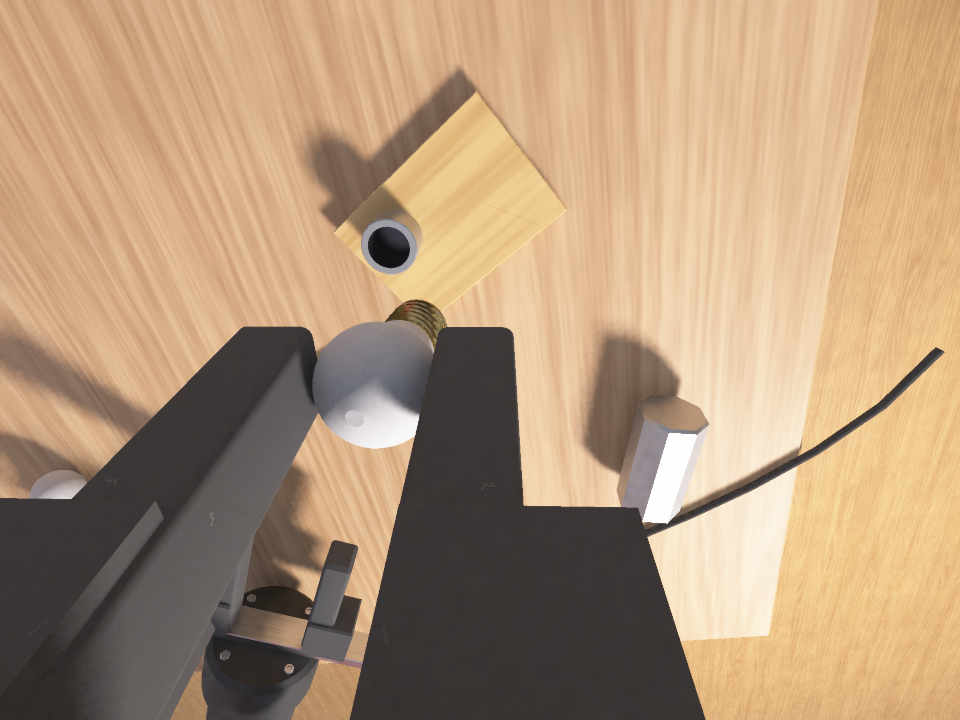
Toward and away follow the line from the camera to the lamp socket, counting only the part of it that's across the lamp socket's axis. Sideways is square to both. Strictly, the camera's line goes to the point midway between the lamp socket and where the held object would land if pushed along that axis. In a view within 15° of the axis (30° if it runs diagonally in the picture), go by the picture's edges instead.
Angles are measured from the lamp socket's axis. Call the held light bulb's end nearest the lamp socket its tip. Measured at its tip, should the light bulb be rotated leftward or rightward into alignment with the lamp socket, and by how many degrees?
Leftward, 8°
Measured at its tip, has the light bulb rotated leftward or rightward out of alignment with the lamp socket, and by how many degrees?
Rightward, 8°
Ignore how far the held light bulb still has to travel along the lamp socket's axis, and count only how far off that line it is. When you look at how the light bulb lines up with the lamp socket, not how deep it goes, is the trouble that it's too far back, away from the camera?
No
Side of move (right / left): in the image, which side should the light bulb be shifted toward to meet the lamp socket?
Left
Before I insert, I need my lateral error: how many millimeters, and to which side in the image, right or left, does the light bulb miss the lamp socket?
17.8 mm, right
